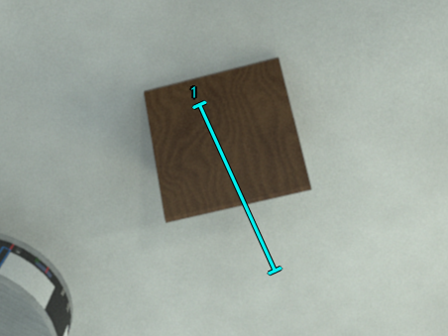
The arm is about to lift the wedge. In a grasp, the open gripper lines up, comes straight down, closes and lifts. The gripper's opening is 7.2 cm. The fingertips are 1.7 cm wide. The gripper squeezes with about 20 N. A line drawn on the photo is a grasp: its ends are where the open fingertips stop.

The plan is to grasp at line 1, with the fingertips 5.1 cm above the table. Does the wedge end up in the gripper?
No.
